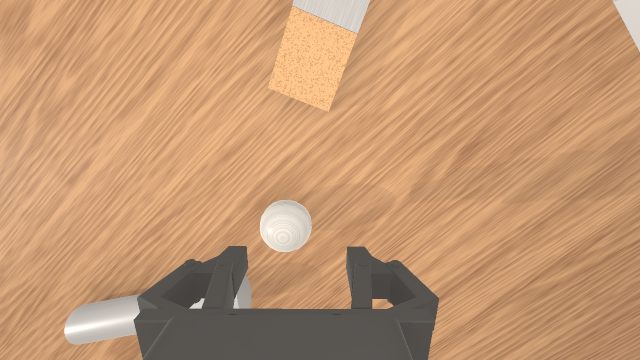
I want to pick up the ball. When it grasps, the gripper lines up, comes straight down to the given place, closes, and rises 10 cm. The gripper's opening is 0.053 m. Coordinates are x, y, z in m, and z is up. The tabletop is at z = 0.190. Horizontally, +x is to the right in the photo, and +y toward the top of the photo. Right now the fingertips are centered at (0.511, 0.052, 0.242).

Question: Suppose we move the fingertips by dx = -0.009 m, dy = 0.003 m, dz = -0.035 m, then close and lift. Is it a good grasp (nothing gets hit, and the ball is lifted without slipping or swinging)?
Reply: Yes.
